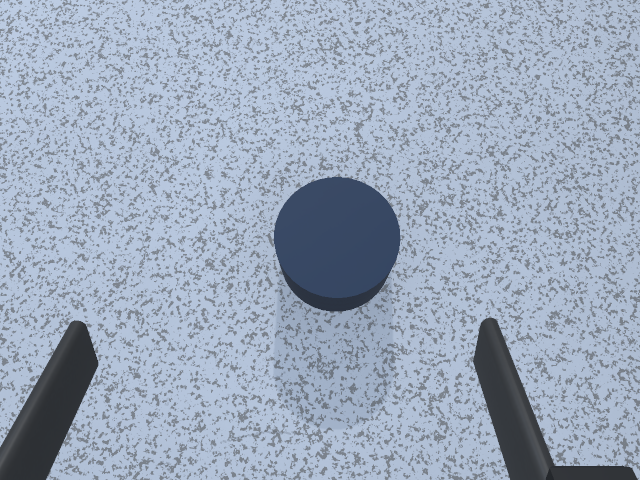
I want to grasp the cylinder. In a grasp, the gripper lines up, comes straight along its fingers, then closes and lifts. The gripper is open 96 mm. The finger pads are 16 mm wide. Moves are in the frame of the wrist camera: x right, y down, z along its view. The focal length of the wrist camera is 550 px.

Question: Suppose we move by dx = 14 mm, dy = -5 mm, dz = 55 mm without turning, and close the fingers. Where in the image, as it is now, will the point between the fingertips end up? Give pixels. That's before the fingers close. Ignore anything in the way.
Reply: [335, 300]

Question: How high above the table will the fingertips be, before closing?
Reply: 15 mm

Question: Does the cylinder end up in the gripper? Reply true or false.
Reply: false
